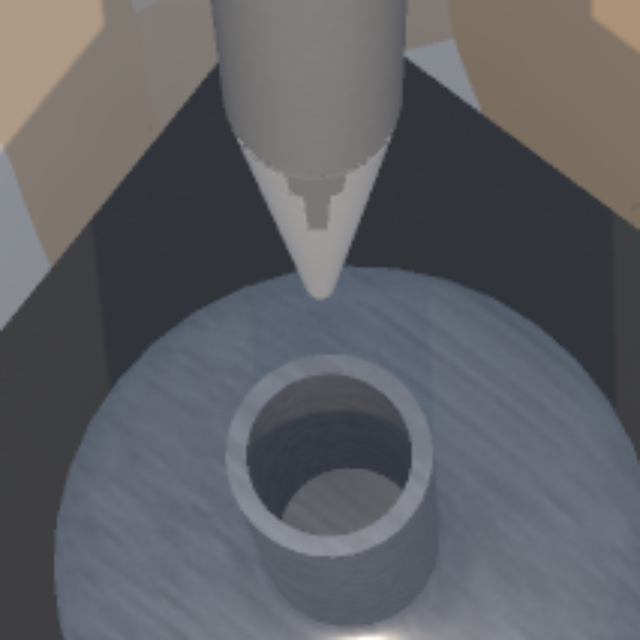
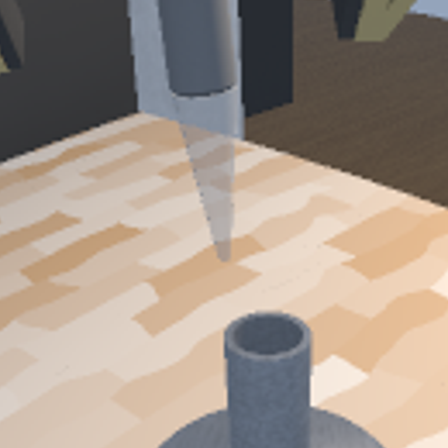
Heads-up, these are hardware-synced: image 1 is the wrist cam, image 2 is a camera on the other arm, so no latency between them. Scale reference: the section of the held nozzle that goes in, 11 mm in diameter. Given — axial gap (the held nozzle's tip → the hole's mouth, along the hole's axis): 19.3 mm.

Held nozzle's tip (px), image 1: (320, 285)
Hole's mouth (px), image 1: (329, 454)
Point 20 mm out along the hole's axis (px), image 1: (312, 388)
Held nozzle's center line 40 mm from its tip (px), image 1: (310, 38)
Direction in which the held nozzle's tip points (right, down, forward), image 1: [-0.06, 0.14, 0.99]
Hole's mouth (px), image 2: (267, 334)
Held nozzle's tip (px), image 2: (224, 258)
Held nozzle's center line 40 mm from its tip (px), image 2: (198, 44)
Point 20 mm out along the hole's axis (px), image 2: (265, 245)
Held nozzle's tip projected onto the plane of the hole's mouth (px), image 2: (229, 345)
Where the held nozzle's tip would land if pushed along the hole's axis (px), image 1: (335, 359)
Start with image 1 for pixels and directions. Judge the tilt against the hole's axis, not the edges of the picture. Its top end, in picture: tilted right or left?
right
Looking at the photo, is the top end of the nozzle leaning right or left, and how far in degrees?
Right, 4°
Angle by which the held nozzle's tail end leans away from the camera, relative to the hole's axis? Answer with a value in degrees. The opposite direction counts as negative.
2
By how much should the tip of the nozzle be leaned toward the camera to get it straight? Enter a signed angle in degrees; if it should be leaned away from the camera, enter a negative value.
-2°
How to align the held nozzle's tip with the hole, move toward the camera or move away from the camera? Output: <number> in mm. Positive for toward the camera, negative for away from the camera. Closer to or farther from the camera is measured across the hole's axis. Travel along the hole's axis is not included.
8.0
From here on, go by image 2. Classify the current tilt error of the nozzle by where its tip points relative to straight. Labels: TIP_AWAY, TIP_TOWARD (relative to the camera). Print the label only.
TIP_TOWARD
